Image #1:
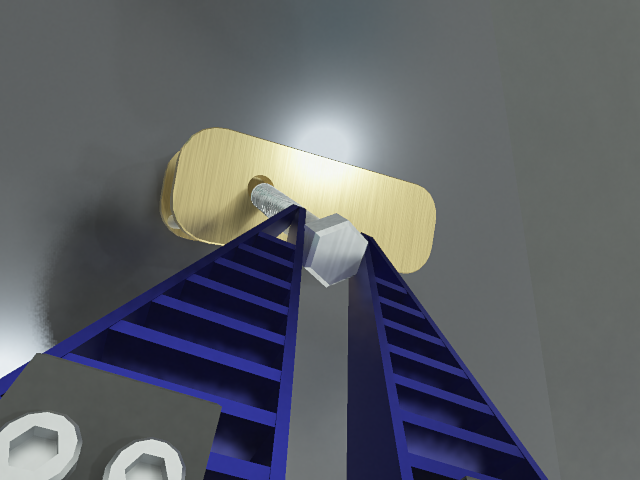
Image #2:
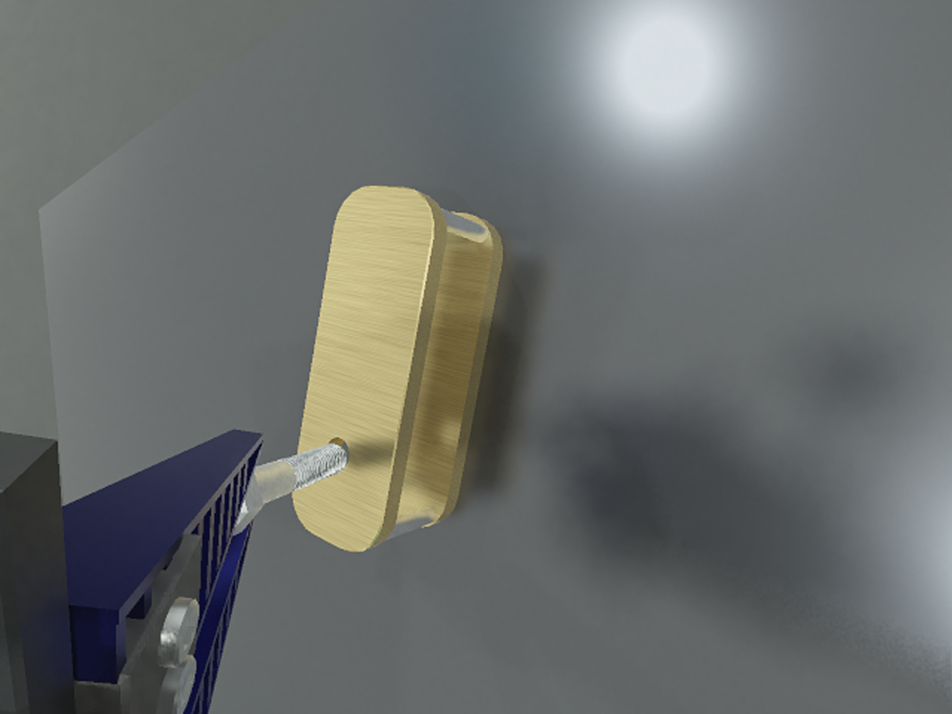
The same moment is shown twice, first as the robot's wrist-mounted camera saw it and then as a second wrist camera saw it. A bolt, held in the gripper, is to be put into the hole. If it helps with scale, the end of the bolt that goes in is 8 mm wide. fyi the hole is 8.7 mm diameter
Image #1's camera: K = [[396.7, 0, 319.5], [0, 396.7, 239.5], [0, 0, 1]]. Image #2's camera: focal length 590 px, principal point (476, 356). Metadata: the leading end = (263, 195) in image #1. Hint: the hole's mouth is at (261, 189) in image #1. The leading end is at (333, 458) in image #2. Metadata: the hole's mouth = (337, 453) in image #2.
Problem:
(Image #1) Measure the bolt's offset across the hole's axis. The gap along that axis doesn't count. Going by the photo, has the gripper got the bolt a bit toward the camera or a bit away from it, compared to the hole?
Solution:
A bit toward the camera, 1 mm.
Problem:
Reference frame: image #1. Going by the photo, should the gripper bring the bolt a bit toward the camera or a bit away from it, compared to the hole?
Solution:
A bit away from the camera, 1 mm.
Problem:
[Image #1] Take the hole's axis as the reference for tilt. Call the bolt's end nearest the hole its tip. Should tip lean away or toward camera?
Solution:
toward
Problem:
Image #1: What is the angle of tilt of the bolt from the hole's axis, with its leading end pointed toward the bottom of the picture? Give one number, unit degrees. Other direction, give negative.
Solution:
-17
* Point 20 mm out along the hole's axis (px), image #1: (286, 183)
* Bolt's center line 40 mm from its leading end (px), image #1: (321, 242)
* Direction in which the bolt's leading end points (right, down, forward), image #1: [-0.43, -0.34, 0.84]
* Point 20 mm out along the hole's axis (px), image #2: (277, 463)
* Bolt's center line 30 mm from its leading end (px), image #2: (267, 482)
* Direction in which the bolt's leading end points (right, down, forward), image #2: [0.23, 0.00, 0.97]
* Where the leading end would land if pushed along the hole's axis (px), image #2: (343, 456)
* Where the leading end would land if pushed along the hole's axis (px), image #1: (259, 196)
